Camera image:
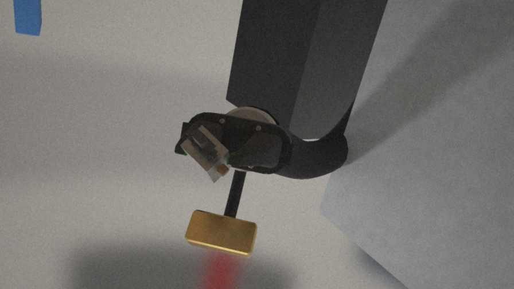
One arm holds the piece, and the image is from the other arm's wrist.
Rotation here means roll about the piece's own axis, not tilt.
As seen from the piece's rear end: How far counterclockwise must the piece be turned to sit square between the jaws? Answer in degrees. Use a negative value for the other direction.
-31

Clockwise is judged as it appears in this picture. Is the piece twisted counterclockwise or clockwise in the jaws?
Clockwise

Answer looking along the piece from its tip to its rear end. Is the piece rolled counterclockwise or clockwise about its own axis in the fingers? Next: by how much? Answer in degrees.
31° clockwise

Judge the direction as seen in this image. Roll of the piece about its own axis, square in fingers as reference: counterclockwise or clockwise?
Clockwise
